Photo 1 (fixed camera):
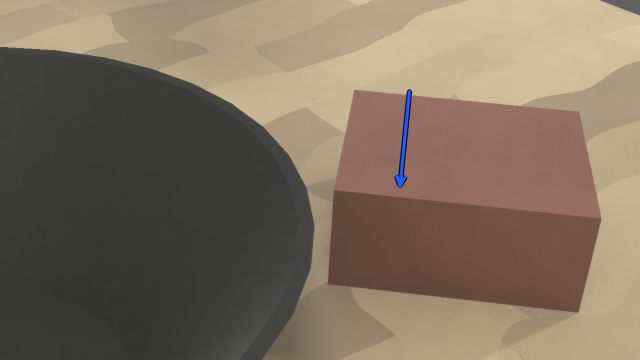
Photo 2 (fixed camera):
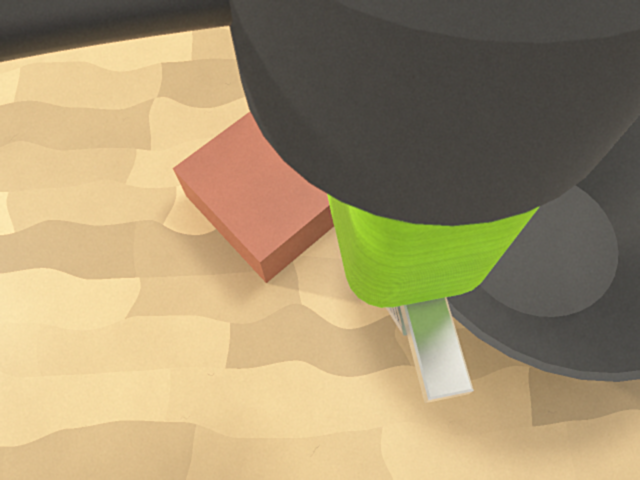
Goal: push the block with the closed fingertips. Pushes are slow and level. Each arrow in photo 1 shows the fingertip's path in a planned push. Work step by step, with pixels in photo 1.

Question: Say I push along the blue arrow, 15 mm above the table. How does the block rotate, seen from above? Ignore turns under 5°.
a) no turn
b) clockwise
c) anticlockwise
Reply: Center of mass: [459, 194]
Path: [409, 91] to [400, 185]
Looking along the push, its line passes 18 mm right of the center of mass.
Pushing on the right turns it counterclockwise.
Answer: c
